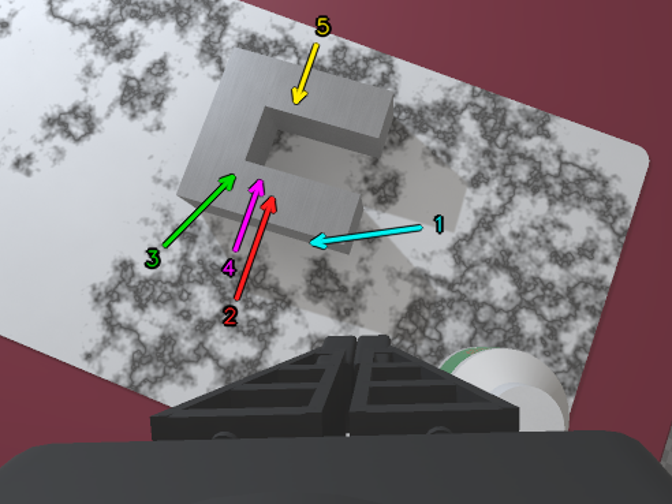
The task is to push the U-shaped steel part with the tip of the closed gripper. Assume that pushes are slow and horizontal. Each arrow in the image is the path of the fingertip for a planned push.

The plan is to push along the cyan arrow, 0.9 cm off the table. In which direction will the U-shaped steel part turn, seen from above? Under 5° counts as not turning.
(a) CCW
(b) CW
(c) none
b
